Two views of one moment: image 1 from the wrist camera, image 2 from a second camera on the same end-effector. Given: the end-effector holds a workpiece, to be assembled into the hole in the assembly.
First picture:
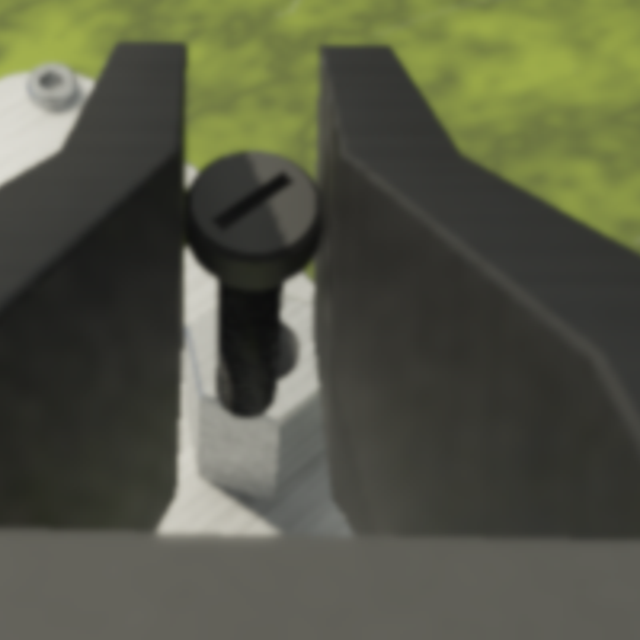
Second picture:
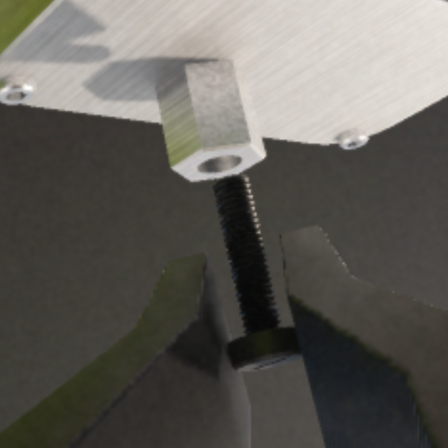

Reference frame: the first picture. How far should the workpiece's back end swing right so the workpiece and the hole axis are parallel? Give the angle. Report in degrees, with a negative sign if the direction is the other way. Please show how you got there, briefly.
Tip at x=246, y=392
20 mm back along its center line: x=252, y=239
If it were straight, that would be at x=252, y=239
The difference has a component of 0.0 px left
At about 14.29 px/mm, that's 0.0 / 14.29 = 0.0 mm
Its back end leans asin(0.0 / 20) = 0° that way
So: 0

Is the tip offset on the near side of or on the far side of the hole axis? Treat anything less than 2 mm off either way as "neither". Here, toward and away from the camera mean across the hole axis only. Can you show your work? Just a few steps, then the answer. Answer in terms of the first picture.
The first picture: tip at x=246, y=392, hole at x=262, y=349
The second picture: tip at x=230, y=180, hole at x=219, y=164
Let g be the gap along the axis, d the offset away from the first picture's camera, and s the offset to the right in the first picture
s ≈ -1.2 mm
In the first picture it looks -3.3 mm out along the axis: 0.53 g + 0.85 d + 0.01 s = -3.3
In the second picture it looks 2.3 mm out along the axis: 0.94 g + 0.33 d + 0.01 s = 2.3
Solving: g = 4.9 mm, d = -6.9 mm
So: near side

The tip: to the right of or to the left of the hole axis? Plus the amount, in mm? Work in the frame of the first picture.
1.2 mm left

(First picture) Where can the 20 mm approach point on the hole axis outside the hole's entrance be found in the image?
x=269, y=202

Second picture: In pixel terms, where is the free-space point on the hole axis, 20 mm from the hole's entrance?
x=249, y=302

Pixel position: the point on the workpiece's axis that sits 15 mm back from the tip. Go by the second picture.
x=254, y=291

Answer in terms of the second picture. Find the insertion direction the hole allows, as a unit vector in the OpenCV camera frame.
[-0.20, -0.91, 0.35]

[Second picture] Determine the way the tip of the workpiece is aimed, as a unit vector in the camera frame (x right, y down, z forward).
[-0.20, -0.91, 0.35]

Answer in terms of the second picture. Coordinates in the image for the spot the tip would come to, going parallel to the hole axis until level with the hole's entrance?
x=222, y=145

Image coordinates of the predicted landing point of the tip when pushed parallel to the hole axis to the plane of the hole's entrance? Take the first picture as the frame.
x=244, y=425

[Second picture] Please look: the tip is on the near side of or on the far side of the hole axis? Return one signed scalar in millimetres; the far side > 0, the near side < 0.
-7.1
